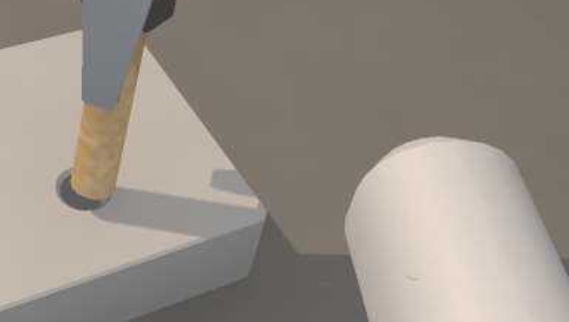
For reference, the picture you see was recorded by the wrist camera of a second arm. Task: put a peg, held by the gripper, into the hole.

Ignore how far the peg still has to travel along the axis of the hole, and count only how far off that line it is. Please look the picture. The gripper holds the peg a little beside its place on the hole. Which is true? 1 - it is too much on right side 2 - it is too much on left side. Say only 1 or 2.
1

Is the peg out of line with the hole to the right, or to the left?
right

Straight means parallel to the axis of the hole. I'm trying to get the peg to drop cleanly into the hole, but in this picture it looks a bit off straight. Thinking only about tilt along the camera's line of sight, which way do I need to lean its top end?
Toward the camera

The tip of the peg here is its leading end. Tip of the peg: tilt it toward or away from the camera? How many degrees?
Away, 10.4°

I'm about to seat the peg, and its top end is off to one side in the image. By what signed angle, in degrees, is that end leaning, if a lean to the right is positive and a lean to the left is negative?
3.4°

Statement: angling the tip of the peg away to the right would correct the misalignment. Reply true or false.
true

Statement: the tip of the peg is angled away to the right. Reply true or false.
false

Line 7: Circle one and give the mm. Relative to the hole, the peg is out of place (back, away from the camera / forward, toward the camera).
Forward, toward the camera, 2.8 mm
